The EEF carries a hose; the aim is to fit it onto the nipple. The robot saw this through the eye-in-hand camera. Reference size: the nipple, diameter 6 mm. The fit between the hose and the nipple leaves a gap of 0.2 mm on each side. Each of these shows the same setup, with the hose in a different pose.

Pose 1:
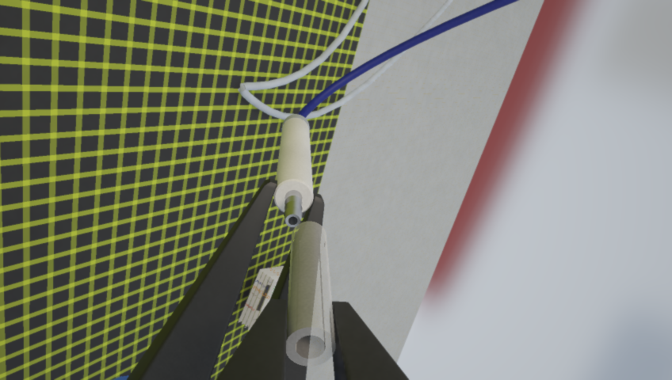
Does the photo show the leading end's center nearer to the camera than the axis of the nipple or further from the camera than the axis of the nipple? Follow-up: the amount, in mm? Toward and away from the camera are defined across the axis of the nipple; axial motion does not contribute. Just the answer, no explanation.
further, 3 mm

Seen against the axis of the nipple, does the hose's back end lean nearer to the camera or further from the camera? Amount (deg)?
nearer, 1°

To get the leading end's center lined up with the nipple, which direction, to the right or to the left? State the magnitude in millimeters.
left, 5 mm

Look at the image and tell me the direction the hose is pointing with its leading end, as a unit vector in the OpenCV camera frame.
[-0.06, -0.40, 0.91]

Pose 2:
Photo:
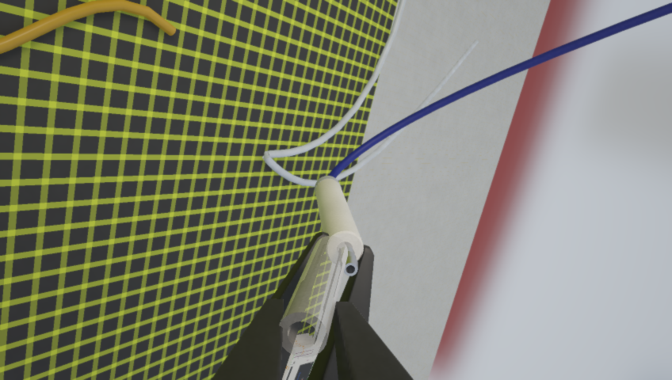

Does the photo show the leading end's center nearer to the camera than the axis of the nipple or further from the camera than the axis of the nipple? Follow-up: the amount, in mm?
nearer, 9 mm

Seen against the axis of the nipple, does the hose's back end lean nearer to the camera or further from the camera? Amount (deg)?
nearer, 4°

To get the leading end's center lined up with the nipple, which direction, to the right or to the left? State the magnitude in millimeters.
right, 5 mm

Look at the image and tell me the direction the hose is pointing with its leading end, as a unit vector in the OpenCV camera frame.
[0.12, -0.24, 0.96]

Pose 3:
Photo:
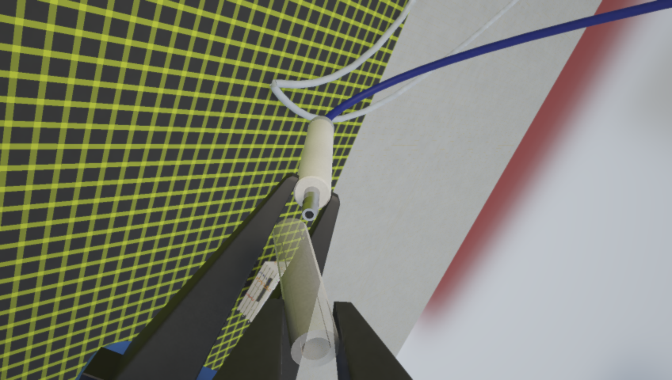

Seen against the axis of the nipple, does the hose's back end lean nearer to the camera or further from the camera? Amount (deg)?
further, 1°

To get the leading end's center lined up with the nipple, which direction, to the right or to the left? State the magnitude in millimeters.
right, 5 mm

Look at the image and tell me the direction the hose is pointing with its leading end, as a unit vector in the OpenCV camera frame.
[-0.21, -0.44, 0.88]
